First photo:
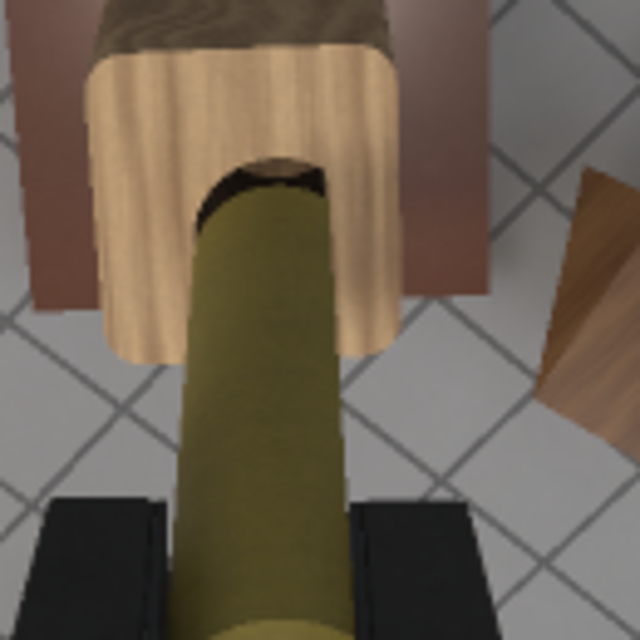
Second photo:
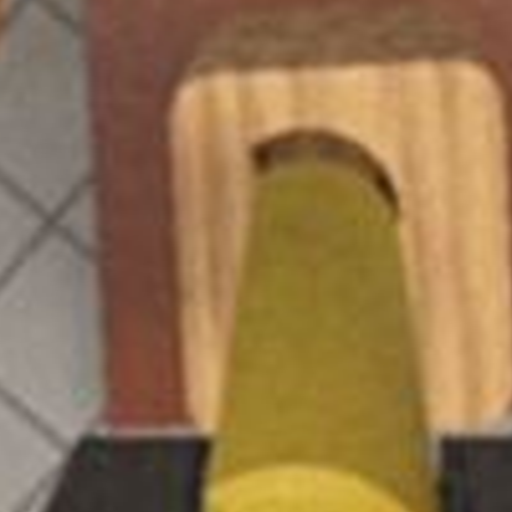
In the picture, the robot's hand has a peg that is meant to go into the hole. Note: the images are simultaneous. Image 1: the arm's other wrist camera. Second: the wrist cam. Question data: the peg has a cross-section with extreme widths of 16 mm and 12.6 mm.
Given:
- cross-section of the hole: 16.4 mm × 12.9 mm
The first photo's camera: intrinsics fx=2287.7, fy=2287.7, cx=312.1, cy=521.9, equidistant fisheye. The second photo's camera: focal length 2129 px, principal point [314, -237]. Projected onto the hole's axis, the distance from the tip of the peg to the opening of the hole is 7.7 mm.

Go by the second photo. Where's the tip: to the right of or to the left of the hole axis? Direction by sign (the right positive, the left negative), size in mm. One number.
0.1
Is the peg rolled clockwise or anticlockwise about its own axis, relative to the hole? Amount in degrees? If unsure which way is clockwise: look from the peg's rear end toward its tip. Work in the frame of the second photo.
3° clockwise
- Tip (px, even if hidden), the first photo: [278, 260]
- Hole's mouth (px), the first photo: [278, 236]
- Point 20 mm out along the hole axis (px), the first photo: [279, 324]
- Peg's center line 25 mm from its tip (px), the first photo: [279, 380]
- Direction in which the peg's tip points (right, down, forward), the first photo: [-0.02, -0.50, 0.86]
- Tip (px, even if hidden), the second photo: [309, 250]
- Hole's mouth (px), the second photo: [308, 218]
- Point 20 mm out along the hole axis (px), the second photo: [306, 278]
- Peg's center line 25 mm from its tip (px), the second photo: [306, 335]
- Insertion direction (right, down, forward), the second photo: [0.01, -0.02, 1.00]
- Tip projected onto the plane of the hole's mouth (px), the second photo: [309, 228]
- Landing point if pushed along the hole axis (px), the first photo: [278, 228]
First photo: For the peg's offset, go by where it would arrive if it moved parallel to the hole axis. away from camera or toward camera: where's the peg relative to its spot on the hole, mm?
toward camera, 0.9 mm
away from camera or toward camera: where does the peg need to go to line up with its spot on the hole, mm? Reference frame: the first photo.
away from camera, 0.9 mm
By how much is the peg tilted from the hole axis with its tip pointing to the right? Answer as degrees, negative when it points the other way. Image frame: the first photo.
0
